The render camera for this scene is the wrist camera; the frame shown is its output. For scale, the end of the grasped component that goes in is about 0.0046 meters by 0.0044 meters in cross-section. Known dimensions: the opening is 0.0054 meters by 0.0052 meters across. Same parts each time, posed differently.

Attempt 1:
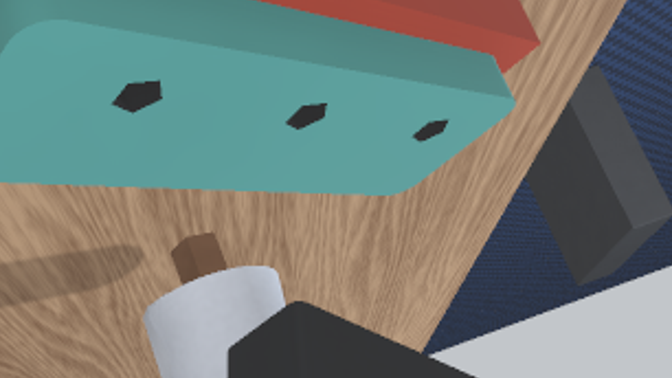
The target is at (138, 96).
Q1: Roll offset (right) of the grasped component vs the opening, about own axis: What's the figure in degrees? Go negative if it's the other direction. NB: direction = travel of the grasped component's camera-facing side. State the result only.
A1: 0.0
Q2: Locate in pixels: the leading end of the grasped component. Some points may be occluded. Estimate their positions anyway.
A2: (194, 243)
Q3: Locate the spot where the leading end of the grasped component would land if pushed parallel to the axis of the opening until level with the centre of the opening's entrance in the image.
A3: (138, 96)

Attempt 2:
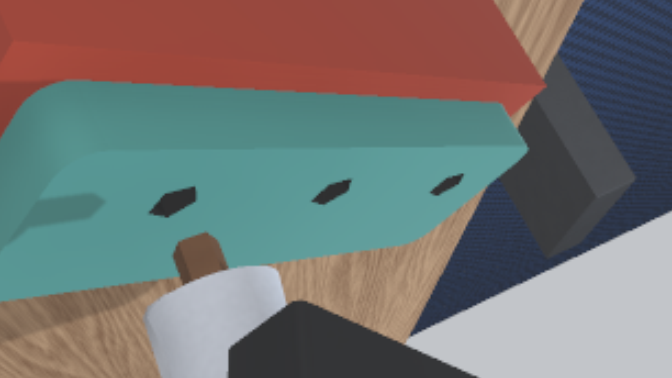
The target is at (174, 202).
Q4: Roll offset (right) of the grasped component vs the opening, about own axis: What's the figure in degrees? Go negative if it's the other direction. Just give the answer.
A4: -21.7
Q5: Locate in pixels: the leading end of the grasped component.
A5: (194, 243)
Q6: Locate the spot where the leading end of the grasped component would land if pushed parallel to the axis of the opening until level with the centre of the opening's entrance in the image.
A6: (170, 196)

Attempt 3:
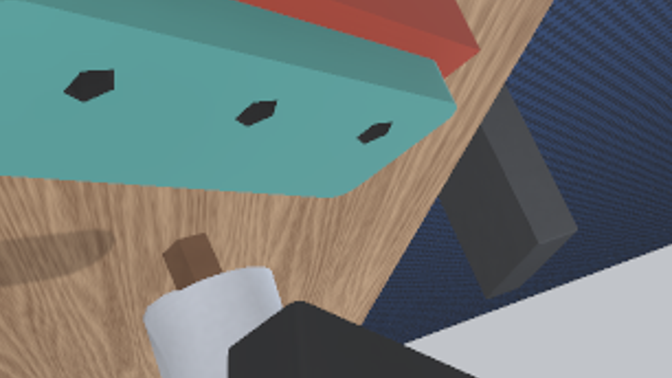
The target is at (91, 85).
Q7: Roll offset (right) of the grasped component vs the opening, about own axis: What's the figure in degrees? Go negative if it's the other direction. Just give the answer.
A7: -5.8
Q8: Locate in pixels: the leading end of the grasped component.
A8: (185, 244)
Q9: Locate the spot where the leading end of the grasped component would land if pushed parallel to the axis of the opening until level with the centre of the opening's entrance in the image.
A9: (120, 80)

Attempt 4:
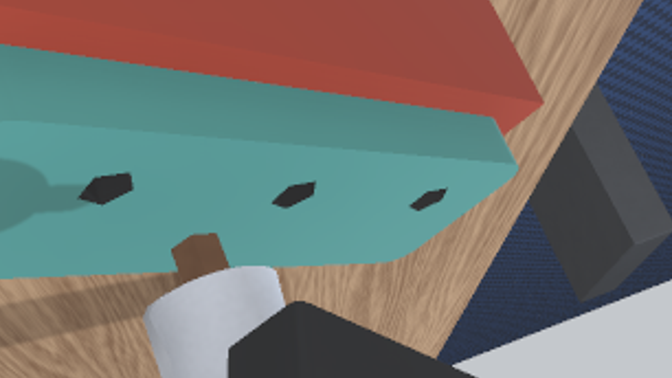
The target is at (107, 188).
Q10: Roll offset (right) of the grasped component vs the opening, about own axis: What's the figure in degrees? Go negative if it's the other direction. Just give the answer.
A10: 12.1
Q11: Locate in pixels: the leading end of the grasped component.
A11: (194, 243)
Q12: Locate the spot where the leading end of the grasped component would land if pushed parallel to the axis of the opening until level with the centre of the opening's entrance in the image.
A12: (174, 192)

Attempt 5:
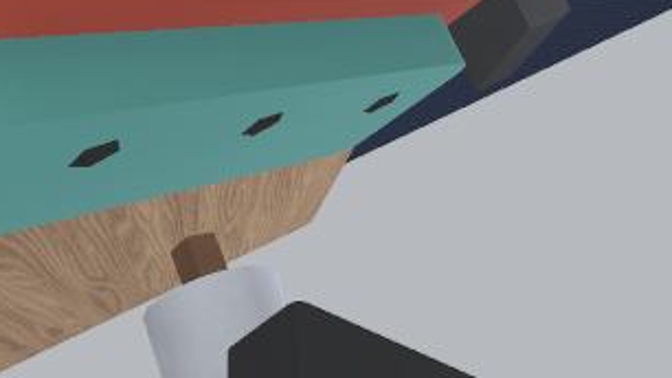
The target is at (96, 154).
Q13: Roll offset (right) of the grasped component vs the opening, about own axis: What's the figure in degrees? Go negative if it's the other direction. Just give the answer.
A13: 0.0
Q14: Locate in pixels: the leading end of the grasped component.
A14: (194, 243)
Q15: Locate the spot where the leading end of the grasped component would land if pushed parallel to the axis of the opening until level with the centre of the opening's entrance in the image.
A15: (143, 140)

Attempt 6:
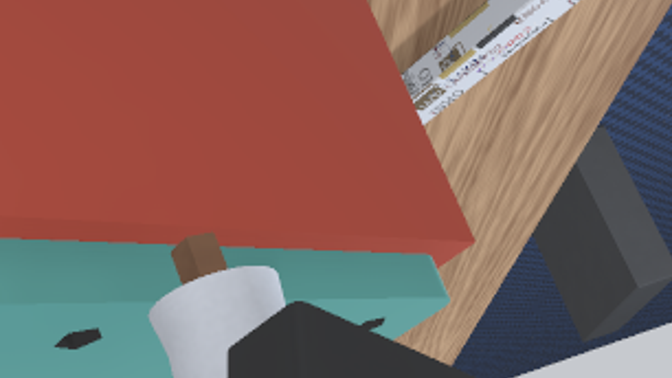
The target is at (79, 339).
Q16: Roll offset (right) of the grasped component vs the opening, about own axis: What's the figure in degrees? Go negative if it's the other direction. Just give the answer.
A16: -0.7
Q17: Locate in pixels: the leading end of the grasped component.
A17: (194, 243)
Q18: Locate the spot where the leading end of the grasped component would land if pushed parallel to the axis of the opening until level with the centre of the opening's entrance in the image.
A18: (193, 241)

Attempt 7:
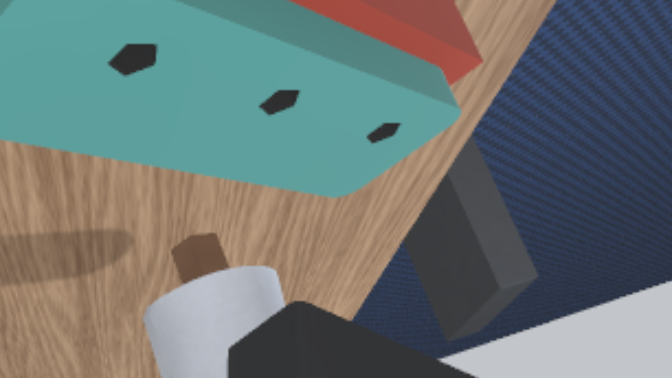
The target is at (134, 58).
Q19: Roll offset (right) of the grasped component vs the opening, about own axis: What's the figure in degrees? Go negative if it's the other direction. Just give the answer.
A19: 0.5
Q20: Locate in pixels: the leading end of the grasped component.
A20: (194, 243)
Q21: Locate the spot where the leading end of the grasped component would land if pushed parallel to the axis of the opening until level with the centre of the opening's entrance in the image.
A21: (123, 55)

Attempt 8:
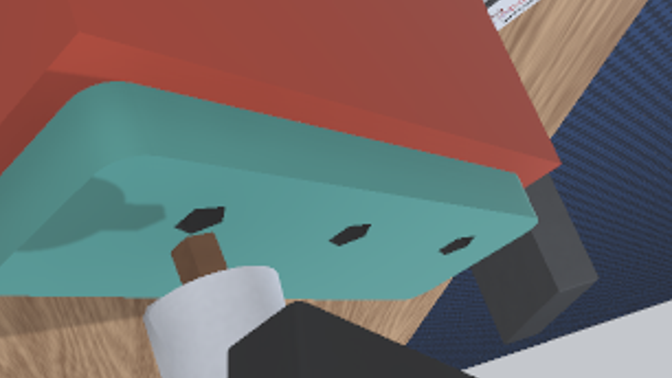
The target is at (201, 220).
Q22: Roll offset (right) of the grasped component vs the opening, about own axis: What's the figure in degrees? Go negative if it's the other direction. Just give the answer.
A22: -5.6
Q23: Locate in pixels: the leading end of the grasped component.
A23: (194, 243)
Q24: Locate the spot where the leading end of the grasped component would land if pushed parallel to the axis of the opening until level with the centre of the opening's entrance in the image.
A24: (185, 218)
